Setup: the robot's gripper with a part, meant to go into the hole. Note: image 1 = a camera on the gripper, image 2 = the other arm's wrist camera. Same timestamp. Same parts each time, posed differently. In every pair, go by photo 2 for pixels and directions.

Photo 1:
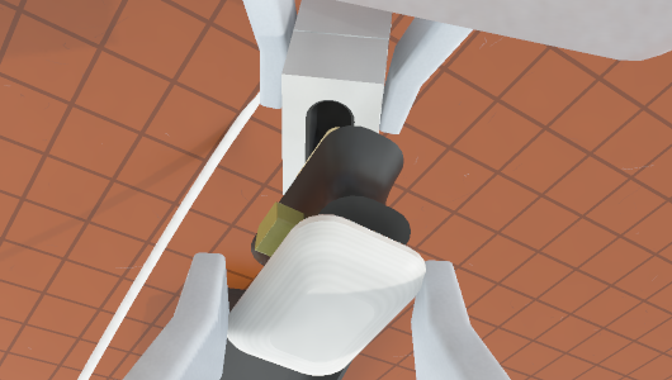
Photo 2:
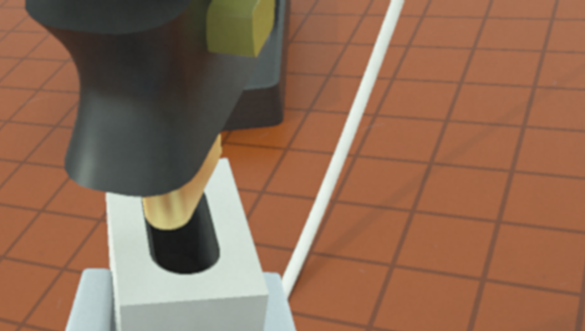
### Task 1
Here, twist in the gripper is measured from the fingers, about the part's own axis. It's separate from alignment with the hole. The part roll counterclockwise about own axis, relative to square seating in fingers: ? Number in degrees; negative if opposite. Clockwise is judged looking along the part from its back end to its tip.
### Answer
-28.0
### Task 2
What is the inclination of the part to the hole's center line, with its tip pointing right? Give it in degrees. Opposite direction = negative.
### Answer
5.8
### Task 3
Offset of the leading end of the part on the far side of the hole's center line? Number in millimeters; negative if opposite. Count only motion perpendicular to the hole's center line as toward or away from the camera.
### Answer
-4
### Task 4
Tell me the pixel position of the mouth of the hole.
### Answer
x=179, y=223
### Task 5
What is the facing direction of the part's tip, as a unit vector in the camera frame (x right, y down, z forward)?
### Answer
[0.06, 0.66, 0.75]

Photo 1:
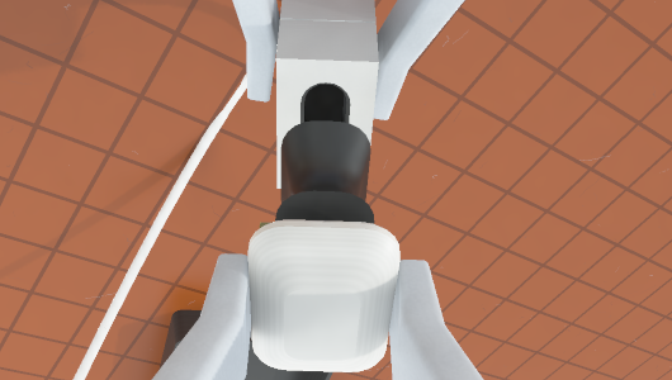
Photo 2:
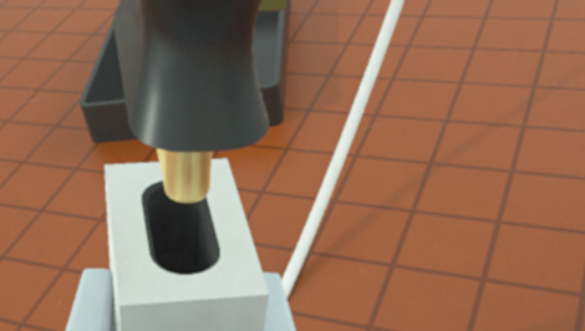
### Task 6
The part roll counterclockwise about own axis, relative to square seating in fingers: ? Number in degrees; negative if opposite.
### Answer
0.0
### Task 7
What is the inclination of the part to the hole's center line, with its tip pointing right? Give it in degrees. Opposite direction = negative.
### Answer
0.0
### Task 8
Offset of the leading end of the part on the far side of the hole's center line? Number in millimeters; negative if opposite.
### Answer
0
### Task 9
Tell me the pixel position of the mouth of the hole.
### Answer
x=179, y=223
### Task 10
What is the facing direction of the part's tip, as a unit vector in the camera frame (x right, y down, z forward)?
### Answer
[-0.04, 0.72, 0.70]

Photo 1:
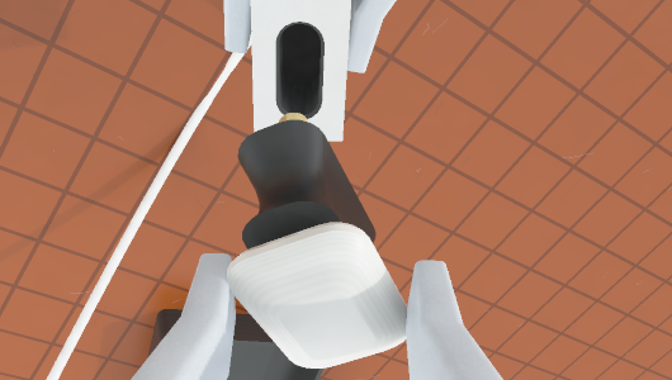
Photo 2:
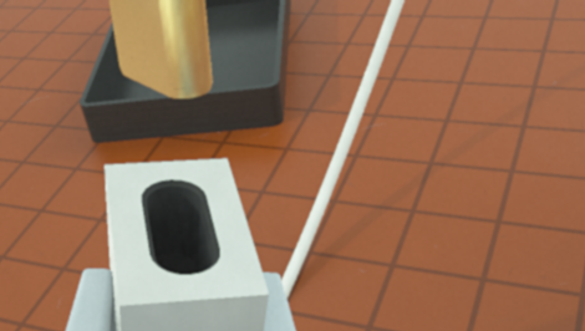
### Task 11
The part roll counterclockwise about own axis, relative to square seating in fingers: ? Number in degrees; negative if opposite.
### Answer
23.7
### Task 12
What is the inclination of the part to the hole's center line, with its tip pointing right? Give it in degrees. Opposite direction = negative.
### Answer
8.0
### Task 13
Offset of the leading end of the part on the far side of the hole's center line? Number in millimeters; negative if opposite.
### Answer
6
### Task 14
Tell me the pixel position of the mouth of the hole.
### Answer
x=179, y=223
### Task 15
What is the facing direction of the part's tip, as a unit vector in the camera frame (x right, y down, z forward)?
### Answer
[0.11, 0.82, 0.56]
